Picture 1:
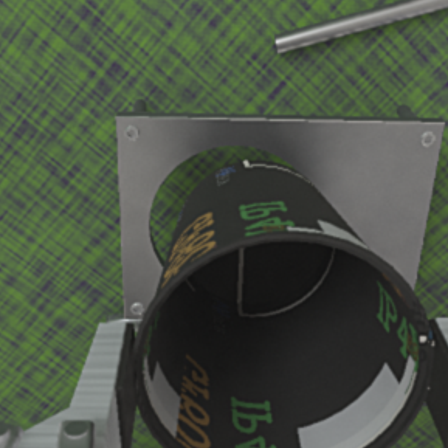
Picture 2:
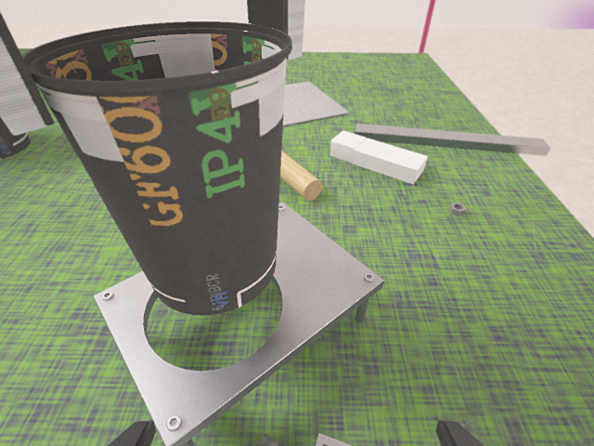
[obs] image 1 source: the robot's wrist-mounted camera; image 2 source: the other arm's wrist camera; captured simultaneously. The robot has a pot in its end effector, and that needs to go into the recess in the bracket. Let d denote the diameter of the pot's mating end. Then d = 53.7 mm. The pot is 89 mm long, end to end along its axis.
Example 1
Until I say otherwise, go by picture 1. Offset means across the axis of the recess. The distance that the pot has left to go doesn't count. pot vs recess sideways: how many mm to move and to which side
7.0 mm, left

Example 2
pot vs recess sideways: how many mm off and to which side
7.0 mm, right

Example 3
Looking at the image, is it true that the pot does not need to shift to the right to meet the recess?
Yes

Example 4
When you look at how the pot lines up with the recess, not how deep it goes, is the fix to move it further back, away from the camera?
Yes

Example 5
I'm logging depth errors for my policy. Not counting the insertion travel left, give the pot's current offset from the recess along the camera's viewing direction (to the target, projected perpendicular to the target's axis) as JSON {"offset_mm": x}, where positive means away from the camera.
{"offset_mm": -4.1}

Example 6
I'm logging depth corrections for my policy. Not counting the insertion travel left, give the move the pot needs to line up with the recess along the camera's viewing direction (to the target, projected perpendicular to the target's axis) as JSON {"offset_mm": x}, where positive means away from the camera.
{"offset_mm": 4.1}

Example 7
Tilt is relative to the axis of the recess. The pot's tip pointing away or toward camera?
away
